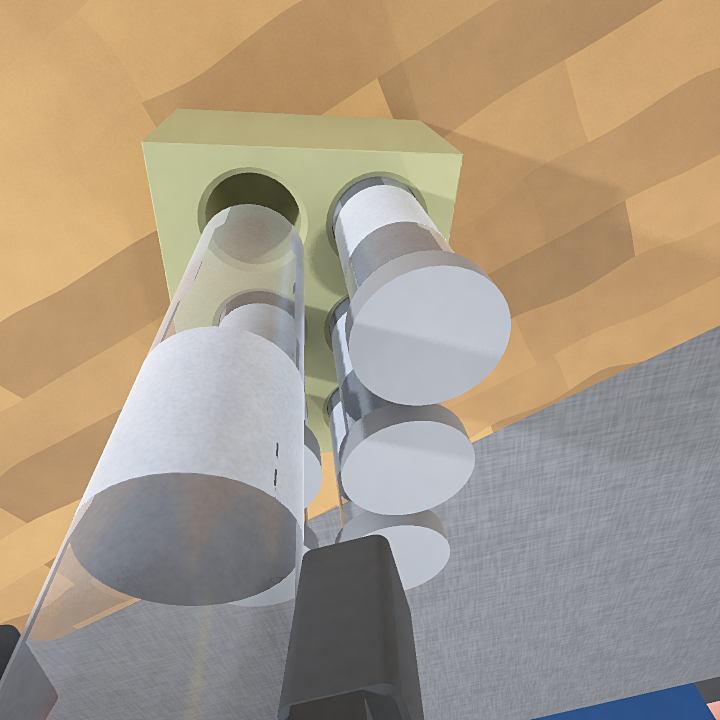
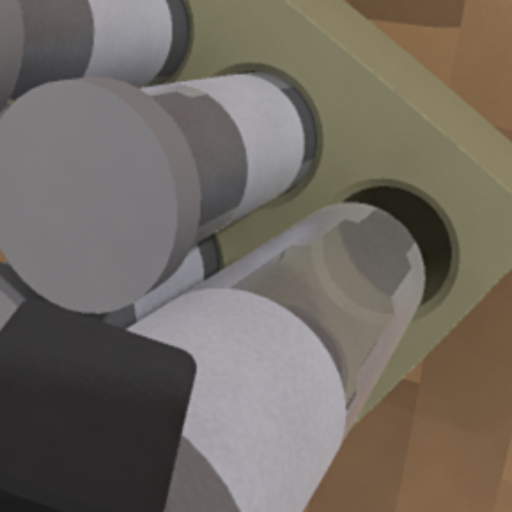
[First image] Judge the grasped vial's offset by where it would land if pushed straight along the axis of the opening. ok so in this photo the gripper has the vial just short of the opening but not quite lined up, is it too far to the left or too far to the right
too far to the right

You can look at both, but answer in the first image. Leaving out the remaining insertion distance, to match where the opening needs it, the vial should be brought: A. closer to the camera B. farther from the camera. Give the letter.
A

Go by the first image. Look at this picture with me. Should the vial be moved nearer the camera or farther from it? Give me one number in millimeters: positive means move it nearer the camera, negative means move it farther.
+2.0 mm

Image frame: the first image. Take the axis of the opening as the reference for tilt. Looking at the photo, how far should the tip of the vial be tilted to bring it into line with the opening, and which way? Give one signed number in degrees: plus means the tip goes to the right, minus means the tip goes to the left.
-2°
